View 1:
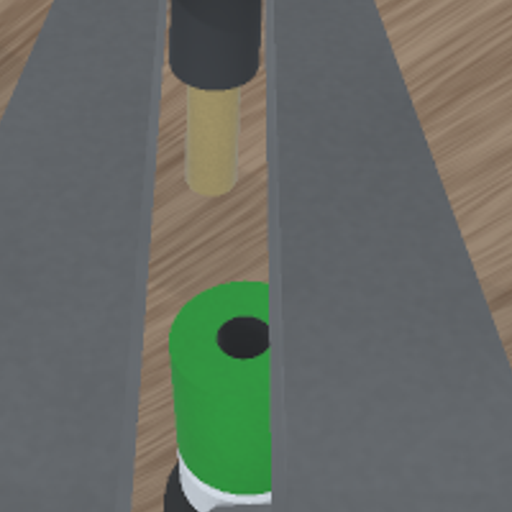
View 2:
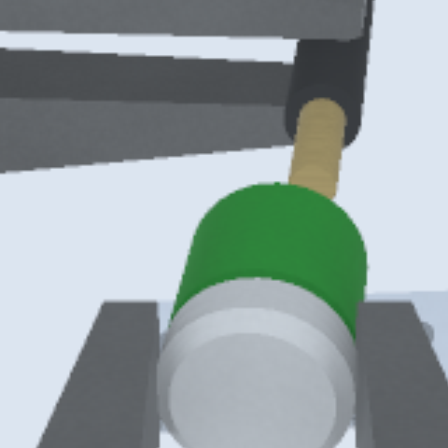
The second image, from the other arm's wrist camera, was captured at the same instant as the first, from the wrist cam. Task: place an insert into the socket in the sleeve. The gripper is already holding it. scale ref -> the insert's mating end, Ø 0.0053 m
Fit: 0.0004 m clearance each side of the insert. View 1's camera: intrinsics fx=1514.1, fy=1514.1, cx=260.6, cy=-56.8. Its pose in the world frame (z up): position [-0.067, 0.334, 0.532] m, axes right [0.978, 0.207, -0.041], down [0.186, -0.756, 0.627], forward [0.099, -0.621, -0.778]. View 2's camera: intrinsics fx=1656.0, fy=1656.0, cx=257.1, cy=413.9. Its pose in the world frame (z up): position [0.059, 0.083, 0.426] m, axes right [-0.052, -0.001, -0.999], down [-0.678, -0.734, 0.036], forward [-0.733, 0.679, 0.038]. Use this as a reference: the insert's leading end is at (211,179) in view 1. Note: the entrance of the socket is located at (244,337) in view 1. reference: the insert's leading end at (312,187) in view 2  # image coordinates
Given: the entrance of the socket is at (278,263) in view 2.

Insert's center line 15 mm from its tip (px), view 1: (214,64)
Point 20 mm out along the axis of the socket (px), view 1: (238,203)
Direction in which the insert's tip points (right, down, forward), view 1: [-0.04, 0.83, 0.55]
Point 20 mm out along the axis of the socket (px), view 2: (295,170)
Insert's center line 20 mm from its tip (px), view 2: (325,100)
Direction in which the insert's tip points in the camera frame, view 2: [-0.10, 0.61, -0.79]
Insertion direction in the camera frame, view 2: [-0.10, 0.56, -0.83]
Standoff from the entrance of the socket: 22 mm
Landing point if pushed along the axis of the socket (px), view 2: (295,290)
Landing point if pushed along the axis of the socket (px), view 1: (219,326)
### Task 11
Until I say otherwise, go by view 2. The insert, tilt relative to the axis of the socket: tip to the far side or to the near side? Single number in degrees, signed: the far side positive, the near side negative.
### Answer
+4
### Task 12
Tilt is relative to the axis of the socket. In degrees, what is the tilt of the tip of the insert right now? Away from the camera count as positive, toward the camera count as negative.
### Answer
+4°
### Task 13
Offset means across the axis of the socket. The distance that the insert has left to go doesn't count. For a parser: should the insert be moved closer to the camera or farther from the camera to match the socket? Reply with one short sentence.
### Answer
It should be moved closer to the camera.
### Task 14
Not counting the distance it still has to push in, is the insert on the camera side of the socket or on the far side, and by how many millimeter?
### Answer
On the far side, 2 mm.
